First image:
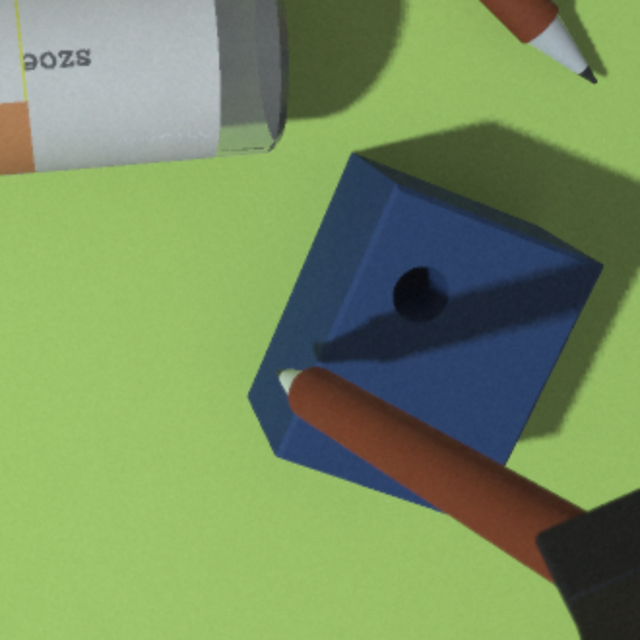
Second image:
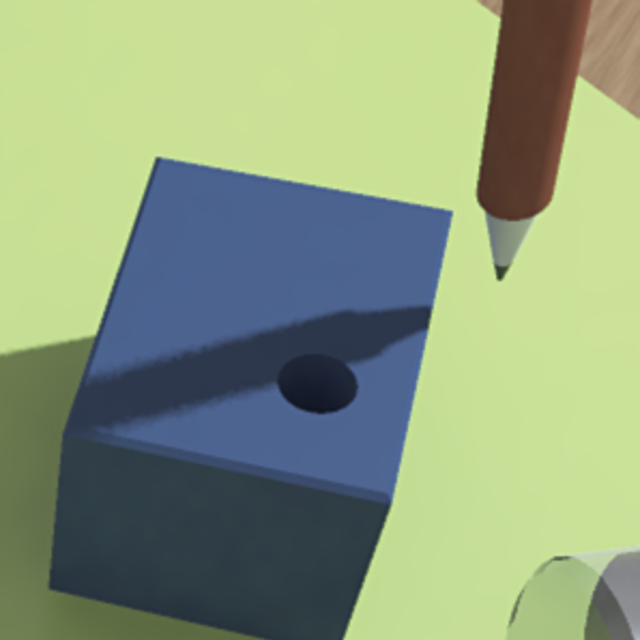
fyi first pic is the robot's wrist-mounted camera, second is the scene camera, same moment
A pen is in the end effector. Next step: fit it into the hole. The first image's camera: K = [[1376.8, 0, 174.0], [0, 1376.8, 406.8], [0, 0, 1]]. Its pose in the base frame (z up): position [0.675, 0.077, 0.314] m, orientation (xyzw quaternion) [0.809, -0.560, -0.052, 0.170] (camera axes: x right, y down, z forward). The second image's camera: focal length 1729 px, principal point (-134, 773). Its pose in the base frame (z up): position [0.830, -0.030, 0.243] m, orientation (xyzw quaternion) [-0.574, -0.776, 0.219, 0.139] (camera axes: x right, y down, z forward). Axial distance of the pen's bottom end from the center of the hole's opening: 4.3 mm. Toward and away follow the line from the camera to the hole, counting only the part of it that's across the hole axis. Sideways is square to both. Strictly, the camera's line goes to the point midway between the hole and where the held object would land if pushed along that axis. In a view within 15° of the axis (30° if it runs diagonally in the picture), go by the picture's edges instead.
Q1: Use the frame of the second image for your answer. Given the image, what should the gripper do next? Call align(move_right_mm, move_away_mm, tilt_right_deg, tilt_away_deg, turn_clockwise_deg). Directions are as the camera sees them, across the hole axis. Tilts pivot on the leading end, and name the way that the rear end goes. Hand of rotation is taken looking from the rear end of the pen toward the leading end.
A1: align(-21.2, -26.5, 7, 9, 0)
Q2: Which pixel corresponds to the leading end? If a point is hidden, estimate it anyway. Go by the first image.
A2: (278, 372)
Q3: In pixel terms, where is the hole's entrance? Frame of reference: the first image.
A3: (420, 294)
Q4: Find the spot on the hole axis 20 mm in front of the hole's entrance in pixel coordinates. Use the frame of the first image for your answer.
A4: (448, 320)
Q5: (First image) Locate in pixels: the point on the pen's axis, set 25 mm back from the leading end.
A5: (325, 400)
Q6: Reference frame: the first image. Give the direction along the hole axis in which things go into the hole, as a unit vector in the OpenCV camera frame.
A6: [-0.11, -0.33, 0.94]
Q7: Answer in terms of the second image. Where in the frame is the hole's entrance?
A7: (317, 383)
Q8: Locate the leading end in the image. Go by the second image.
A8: (499, 278)
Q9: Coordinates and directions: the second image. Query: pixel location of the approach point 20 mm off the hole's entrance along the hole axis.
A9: (344, 286)
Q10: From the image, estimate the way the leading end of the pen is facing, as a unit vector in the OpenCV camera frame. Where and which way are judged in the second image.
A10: [0.21, 0.40, 0.89]
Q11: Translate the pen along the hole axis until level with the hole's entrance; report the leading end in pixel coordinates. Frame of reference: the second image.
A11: (492, 298)
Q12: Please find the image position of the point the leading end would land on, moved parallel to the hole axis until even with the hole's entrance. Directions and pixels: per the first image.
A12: (275, 366)
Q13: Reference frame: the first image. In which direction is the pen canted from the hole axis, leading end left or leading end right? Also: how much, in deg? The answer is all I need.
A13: 10.7 deg left
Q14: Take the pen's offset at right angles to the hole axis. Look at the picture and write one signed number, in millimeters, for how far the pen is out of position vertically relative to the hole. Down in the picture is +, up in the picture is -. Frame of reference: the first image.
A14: +14.7 mm
